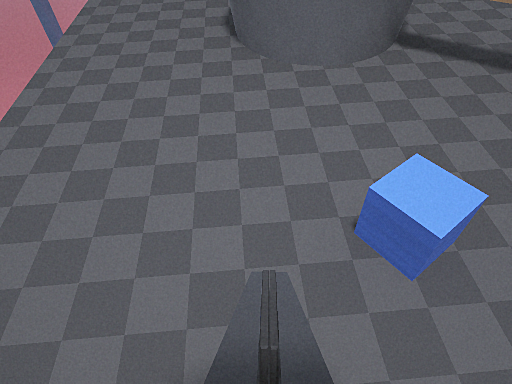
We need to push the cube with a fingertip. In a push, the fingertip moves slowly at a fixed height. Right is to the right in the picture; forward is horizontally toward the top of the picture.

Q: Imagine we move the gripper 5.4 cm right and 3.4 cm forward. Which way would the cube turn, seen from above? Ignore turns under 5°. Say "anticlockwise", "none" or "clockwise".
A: clockwise

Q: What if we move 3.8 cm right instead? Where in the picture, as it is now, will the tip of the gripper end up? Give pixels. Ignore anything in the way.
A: (385, 284)

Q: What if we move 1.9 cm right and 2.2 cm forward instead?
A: (319, 230)
